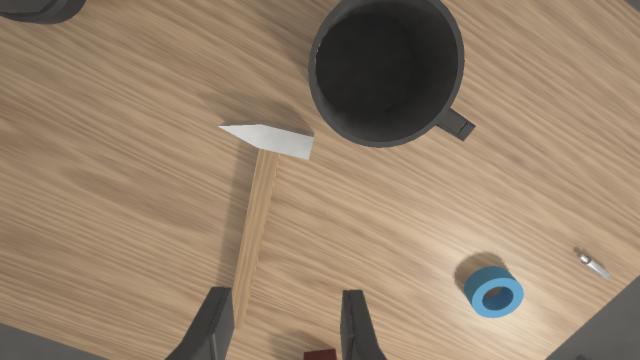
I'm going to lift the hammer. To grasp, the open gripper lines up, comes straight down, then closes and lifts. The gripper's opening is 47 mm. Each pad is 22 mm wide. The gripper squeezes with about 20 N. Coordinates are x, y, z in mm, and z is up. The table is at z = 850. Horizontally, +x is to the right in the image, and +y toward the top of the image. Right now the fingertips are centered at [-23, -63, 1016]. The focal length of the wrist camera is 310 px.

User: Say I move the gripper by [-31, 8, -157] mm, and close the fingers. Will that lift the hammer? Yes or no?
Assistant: Yes
